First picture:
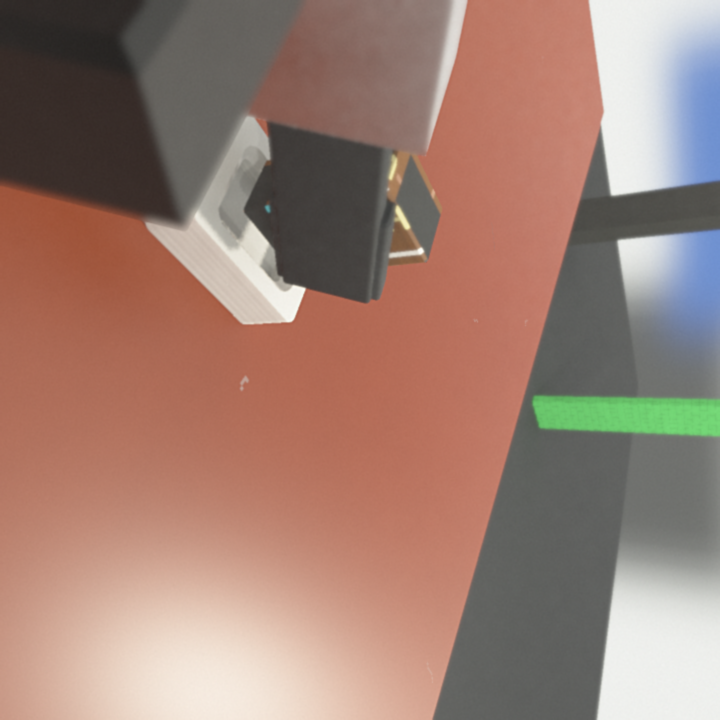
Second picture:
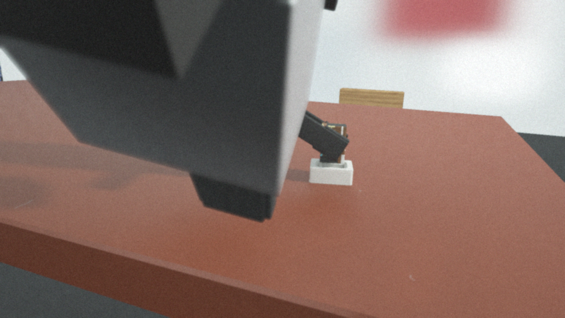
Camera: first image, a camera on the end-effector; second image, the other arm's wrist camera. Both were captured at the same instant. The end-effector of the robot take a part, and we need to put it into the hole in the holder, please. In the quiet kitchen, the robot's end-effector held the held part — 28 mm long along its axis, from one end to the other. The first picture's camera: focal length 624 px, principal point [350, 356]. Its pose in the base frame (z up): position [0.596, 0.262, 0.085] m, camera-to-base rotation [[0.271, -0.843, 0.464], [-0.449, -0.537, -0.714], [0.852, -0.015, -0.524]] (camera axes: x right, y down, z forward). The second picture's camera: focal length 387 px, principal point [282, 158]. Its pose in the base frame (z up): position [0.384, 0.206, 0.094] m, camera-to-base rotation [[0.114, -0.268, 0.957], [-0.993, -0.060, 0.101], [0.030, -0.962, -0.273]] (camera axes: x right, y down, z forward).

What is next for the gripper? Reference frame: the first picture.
It's lined up and straight, so slide it straight in.
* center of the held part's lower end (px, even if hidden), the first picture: [280, 219]
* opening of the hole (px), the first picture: [269, 221]
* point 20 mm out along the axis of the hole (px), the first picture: [362, 206]
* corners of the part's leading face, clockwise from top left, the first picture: [265, 162], [312, 227], [293, 273], [242, 211]
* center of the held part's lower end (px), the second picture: [331, 161]
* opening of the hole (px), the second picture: [331, 164]
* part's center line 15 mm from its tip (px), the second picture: [333, 141]
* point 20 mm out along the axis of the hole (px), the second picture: [333, 138]
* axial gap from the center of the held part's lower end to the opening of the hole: 2.4 mm
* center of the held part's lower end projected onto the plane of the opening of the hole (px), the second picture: [331, 164]
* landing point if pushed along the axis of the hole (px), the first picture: [270, 221]
